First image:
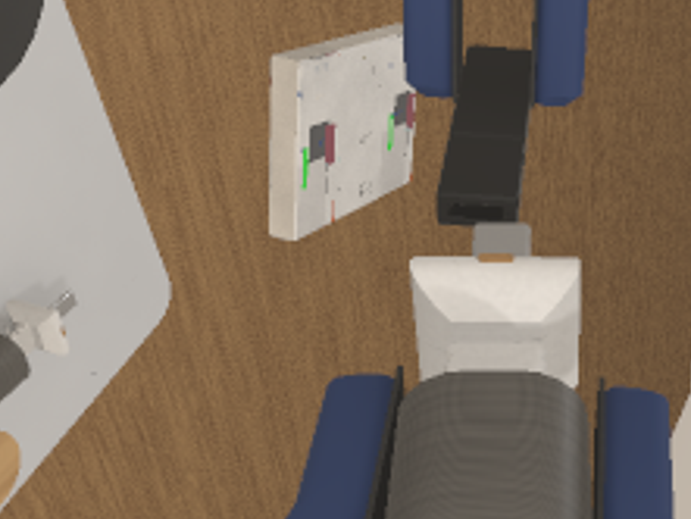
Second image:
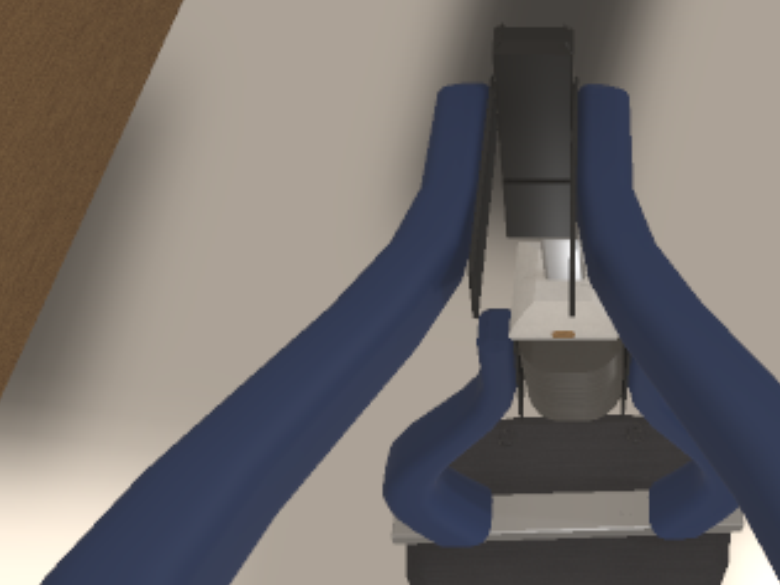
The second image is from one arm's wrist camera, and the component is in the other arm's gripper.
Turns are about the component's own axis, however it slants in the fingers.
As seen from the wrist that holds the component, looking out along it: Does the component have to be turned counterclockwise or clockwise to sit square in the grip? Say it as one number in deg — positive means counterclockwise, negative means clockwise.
-2
